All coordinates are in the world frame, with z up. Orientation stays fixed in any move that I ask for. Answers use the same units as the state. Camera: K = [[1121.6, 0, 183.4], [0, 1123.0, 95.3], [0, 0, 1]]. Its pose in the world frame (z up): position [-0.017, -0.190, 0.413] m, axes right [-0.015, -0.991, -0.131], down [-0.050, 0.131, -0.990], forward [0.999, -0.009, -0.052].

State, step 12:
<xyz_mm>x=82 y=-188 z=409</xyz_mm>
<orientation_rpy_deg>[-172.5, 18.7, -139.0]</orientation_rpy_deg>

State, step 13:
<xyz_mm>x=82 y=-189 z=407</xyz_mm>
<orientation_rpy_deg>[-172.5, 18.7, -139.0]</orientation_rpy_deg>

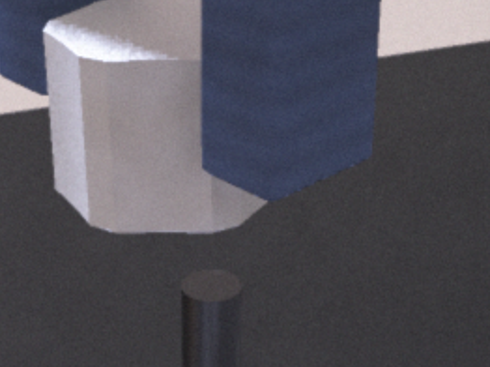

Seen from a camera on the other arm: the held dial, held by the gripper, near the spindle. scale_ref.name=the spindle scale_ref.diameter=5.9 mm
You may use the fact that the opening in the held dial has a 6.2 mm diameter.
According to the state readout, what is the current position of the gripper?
x=82 y=-189 z=407

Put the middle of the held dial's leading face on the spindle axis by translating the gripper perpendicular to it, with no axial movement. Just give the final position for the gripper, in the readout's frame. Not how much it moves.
x=85 y=-193 z=408

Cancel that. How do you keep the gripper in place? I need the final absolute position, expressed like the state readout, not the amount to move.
x=82 y=-189 z=407

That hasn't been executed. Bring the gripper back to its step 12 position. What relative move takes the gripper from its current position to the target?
x=0 y=1 z=2
